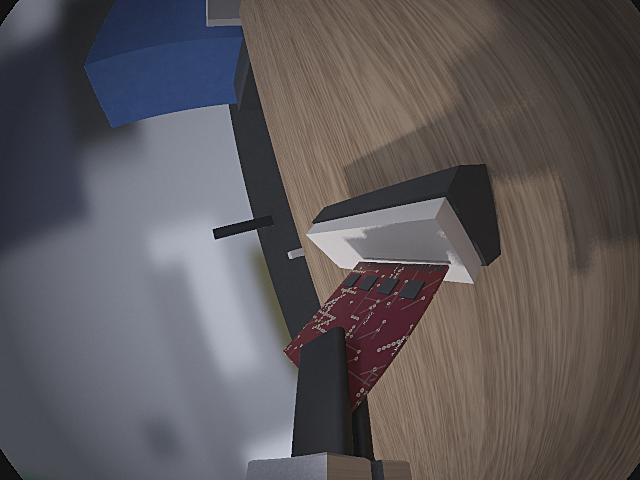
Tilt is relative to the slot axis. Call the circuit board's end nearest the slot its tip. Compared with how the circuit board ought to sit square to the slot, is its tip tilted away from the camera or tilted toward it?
Away from the camera

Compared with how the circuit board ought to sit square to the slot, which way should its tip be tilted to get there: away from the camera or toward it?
Toward it

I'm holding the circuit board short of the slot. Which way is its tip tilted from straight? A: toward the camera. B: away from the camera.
B

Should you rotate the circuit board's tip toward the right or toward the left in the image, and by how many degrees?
Toward the left, 3°
